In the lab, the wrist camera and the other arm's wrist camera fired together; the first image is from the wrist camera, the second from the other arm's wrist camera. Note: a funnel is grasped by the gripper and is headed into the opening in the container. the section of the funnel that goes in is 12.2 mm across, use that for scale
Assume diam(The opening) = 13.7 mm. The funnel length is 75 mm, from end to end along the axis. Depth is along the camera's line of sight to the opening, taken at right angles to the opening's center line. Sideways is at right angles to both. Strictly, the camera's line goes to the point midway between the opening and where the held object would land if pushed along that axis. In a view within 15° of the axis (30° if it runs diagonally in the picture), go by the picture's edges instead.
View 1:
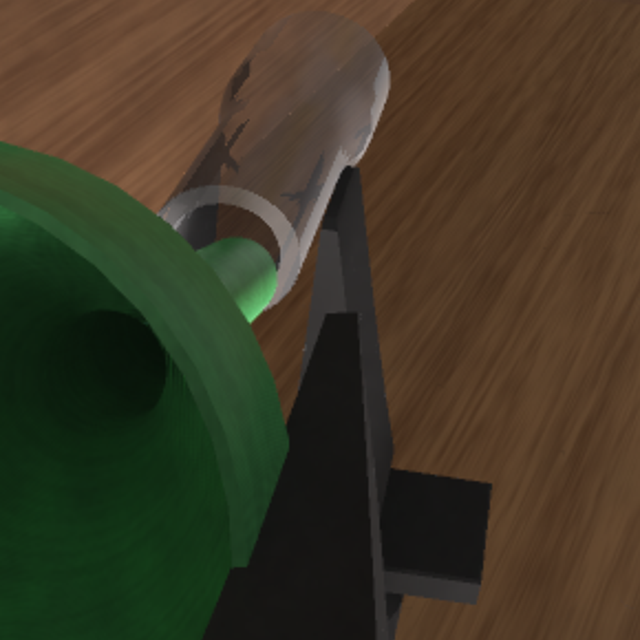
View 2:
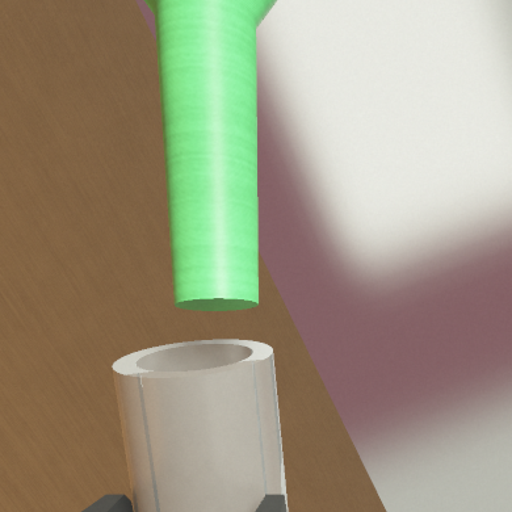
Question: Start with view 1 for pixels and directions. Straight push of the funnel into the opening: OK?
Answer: No. Swing the funnel's rear end 10 deg right and 17 deg away from the camera, pivoting on its tip. Shift the funnel 2.6 mm left and 1.8 mm away from the camera. Then slide it straight in.
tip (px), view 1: x=235, y=278
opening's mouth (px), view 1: x=224, y=252
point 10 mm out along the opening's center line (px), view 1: x=200, y=297
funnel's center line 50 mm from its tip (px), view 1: x=39, y=417
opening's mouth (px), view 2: x=196, y=356
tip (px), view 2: x=217, y=305
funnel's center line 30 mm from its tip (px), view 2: x=208, y=78
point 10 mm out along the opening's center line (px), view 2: x=186, y=279
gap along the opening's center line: 6.5 mm
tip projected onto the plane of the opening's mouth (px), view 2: x=222, y=354
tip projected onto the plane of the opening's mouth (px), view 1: x=250, y=249

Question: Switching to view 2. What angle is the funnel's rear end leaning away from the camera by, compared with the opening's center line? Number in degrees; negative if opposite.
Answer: 20

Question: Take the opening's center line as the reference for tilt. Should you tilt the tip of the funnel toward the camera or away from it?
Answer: away

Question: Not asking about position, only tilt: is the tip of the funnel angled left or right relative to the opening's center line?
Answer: left
